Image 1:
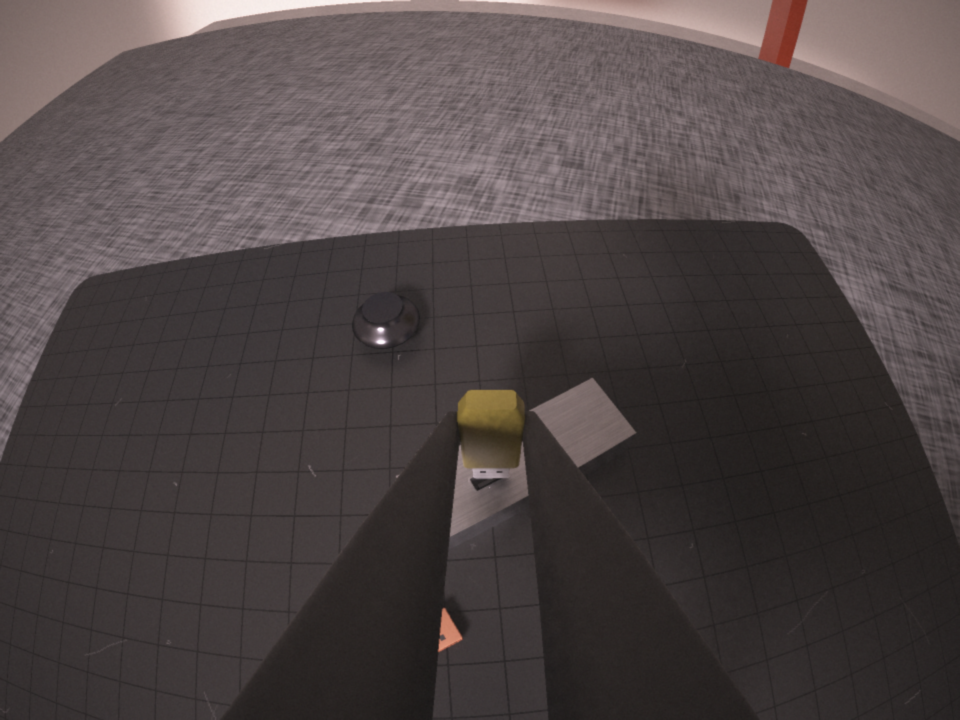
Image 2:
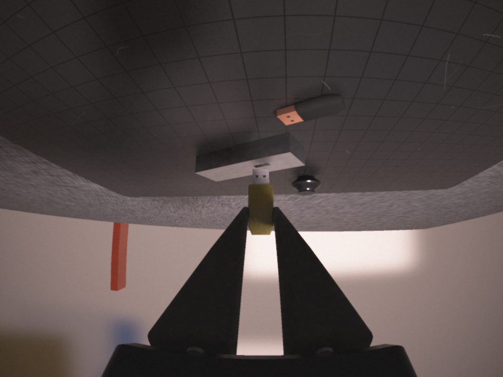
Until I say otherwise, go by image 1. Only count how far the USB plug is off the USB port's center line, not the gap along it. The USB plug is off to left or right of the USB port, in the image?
Right

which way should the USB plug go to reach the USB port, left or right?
left

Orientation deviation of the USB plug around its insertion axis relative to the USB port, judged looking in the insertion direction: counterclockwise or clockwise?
clockwise

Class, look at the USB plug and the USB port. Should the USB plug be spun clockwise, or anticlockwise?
anticlockwise
